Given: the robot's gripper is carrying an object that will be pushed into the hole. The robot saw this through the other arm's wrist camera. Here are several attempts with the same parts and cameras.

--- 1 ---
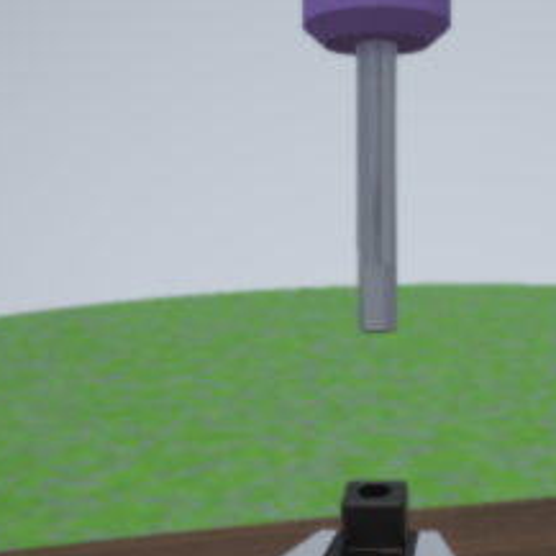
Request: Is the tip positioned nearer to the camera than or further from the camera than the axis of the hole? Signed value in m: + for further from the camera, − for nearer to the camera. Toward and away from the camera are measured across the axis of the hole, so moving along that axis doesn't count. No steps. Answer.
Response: 0.0002
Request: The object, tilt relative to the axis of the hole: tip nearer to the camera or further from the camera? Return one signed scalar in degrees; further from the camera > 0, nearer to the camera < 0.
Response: -7
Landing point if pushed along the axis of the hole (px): [383, 489]

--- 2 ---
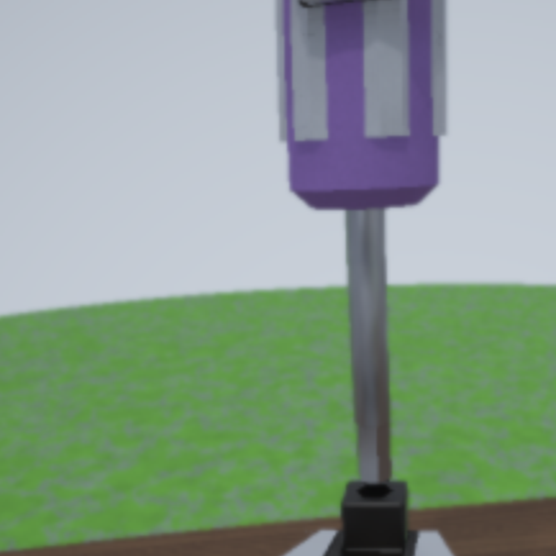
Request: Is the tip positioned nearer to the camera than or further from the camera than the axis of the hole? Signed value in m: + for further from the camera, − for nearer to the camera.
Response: 0.0017
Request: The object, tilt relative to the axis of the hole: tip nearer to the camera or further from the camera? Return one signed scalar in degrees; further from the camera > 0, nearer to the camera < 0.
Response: 0
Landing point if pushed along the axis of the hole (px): [375, 486]

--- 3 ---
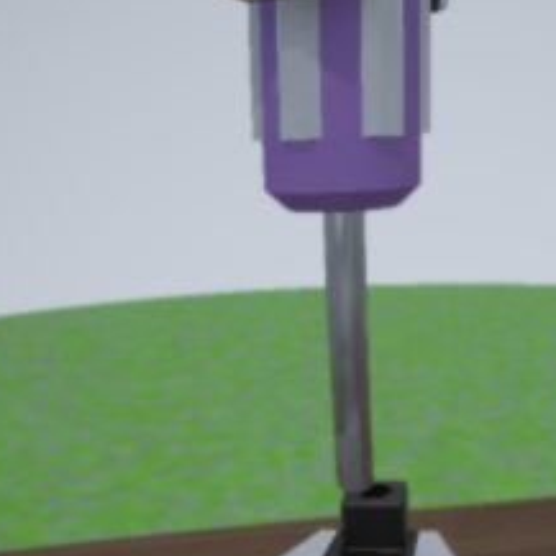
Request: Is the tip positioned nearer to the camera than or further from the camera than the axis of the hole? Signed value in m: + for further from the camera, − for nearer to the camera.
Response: -0.0022
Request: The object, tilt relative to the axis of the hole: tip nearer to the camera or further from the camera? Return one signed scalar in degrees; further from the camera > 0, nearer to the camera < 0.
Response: 2
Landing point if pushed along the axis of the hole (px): [356, 497]

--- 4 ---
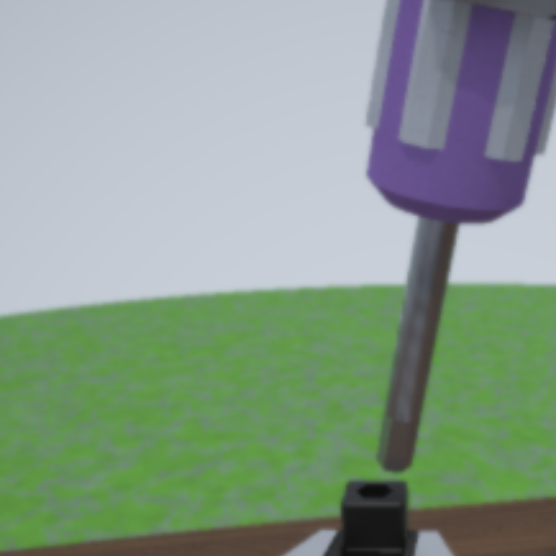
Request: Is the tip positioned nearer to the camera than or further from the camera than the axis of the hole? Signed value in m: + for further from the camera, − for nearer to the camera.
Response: 0.0029
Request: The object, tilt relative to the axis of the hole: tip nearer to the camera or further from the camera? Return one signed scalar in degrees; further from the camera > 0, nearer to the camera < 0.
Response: 12
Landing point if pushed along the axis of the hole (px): [394, 482]

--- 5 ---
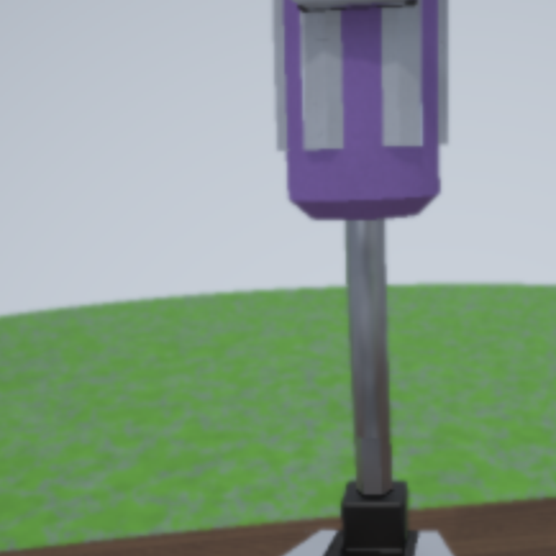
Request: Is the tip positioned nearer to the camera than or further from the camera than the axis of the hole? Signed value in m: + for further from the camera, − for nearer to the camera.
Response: 0.0000
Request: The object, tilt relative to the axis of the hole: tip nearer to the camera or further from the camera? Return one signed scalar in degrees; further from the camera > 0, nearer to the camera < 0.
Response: 0
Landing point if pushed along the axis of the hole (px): [374, 490]

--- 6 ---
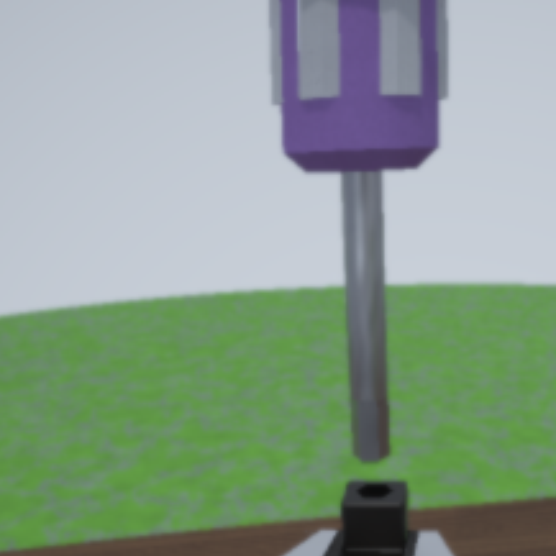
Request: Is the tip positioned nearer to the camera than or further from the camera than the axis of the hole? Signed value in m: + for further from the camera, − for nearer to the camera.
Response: -0.0022
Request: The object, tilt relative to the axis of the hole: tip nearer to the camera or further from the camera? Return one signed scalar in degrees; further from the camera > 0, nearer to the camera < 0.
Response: 0
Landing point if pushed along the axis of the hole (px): [373, 496]

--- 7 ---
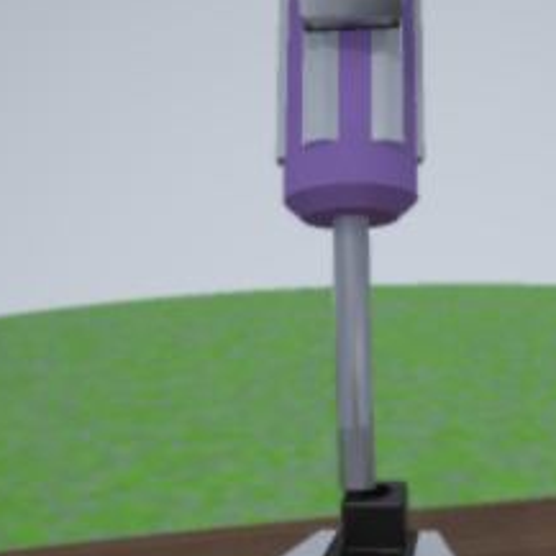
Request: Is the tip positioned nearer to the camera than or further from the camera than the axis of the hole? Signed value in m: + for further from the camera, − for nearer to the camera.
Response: -0.0012
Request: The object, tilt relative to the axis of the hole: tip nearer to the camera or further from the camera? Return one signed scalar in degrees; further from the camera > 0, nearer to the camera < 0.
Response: -19
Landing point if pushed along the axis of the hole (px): [357, 494]

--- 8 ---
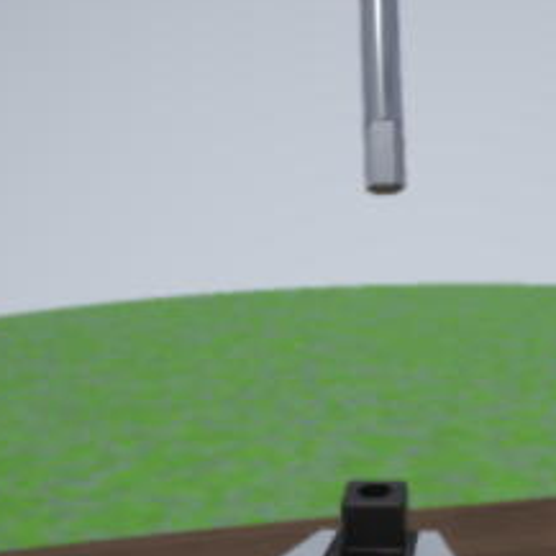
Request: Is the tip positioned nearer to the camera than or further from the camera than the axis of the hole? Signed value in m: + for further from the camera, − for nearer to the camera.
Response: -0.0005
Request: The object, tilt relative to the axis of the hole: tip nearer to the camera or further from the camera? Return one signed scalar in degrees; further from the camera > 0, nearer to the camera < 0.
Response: -21
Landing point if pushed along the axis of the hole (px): [393, 491]
